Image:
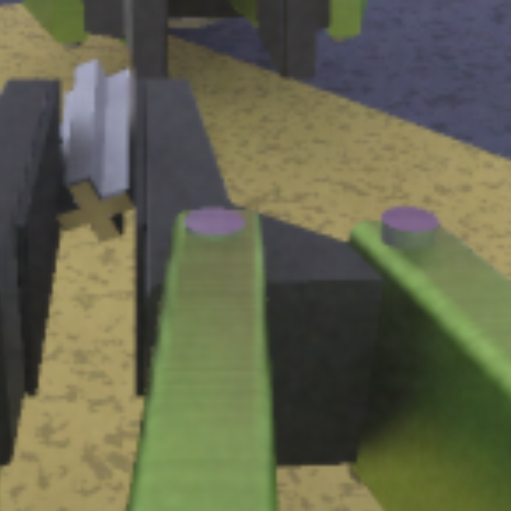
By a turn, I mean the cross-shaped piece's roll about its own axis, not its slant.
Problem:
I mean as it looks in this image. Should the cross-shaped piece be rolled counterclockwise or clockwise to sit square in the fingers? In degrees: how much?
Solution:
clockwise, 24 degrees
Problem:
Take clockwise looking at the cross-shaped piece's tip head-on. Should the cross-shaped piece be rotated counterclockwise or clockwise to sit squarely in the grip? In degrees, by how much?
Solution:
counterclockwise, 24 degrees
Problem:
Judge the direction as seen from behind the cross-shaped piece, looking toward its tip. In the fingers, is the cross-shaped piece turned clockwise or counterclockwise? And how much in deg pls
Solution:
counterclockwise, 24 degrees
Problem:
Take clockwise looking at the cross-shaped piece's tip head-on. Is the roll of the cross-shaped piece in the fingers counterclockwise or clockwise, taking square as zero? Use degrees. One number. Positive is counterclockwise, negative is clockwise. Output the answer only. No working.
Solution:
-24
